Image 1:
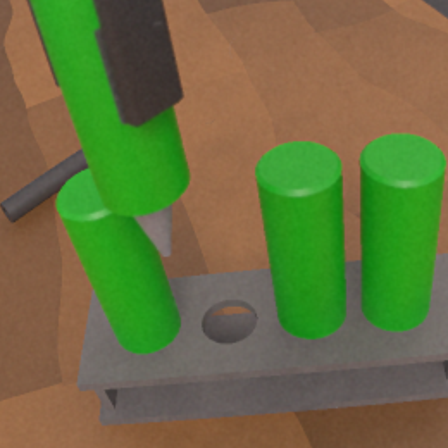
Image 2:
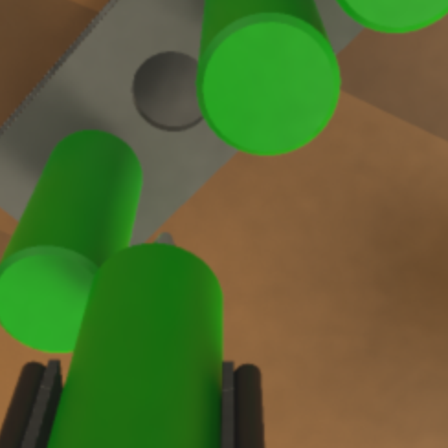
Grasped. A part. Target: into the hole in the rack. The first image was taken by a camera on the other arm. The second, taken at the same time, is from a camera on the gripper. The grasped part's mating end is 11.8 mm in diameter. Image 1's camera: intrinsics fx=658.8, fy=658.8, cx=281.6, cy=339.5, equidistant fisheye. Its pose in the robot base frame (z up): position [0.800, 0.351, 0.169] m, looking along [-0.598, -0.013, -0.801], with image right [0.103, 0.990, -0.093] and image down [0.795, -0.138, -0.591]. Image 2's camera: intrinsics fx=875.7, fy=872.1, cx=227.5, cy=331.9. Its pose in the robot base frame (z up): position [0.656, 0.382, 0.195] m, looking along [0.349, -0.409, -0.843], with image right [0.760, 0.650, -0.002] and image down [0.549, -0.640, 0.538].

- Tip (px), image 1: [166, 252]
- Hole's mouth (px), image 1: [229, 321]
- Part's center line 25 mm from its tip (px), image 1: [140, 170]
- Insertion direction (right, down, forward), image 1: [0.09, 0.59, 0.80]
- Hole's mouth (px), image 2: [172, 92]
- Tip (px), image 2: [165, 238]
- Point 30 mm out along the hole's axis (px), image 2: [162, 146]
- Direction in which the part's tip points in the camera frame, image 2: [0.00, -0.54, 0.84]
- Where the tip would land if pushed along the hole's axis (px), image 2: [177, 153]
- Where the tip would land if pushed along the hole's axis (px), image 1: [198, 349]
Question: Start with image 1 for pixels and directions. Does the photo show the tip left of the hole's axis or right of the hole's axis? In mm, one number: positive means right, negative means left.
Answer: -10.7
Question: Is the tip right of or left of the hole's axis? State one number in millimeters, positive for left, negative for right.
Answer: +10.7
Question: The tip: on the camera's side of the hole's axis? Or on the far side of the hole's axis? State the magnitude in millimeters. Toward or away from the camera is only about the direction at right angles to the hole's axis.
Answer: 6.8 mm to the camera's side
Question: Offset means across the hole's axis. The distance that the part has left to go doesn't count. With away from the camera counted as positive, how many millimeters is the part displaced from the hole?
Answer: -6.8 mm
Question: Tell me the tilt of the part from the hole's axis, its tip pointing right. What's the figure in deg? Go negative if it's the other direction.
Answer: 0
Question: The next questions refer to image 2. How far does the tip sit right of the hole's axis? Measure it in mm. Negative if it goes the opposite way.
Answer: +2.9
